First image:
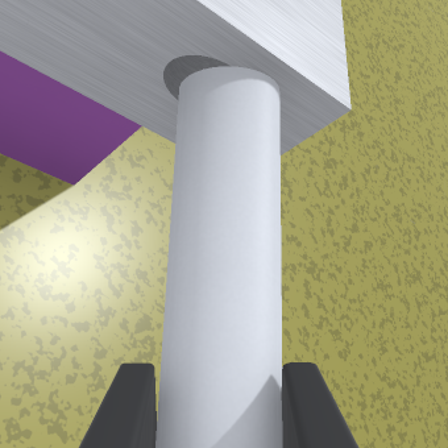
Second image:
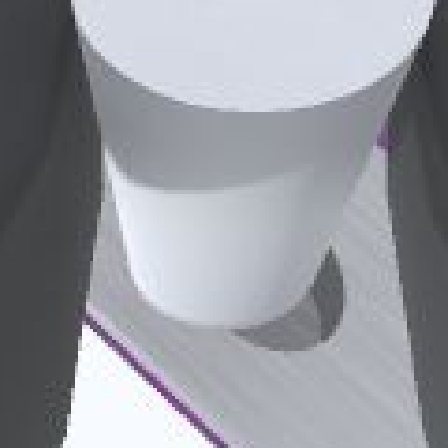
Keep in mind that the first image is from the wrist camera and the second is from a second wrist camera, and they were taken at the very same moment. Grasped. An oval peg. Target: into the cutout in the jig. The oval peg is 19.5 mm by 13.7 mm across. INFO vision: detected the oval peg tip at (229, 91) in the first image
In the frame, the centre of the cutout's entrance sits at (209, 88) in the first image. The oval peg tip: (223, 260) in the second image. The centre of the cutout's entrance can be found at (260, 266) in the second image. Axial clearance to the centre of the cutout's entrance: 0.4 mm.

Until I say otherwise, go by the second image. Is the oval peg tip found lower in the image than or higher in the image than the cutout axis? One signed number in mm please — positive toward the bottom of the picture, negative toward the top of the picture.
-0.6
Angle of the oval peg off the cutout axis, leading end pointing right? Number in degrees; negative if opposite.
-1
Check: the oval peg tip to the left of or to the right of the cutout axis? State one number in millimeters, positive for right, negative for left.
-3.8
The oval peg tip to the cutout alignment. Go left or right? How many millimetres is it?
Right, 3.8 mm
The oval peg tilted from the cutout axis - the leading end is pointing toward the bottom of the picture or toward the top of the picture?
Down
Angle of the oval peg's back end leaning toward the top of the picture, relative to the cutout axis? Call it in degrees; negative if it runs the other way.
2
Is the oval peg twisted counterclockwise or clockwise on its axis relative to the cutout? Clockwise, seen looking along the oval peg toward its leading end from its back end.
Counterclockwise
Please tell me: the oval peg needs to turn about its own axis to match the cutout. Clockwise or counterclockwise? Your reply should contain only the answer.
Clockwise
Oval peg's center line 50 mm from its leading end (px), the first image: (222, 334)
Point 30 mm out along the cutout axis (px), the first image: (206, 220)
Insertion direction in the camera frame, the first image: [0.01, -0.91, 0.42]
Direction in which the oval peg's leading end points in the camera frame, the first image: [0.03, -0.92, 0.39]
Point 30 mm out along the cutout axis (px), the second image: (268, 219)
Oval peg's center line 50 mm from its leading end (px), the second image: (235, 146)
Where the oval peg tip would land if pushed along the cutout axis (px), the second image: (223, 261)
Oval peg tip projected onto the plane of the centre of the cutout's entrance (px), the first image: (229, 90)
